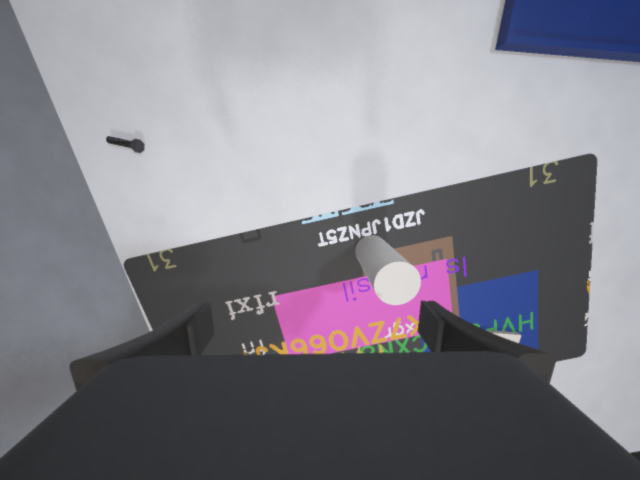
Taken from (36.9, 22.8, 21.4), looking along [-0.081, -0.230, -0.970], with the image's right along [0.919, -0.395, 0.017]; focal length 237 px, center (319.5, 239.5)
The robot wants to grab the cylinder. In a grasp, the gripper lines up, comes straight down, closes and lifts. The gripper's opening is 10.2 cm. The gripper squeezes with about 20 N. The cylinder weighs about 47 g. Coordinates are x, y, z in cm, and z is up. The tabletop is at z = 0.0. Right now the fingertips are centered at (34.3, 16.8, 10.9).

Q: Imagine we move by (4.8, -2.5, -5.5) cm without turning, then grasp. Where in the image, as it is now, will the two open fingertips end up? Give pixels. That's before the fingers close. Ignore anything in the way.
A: (320, 280) and (459, 278)

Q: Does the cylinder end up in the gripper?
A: Yes

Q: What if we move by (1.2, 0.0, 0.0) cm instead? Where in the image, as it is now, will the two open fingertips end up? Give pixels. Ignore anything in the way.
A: (235, 309) and (442, 306)

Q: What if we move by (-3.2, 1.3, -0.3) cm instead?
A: (145, 316) and (348, 314)

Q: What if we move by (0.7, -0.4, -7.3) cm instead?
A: (262, 267) and (390, 266)
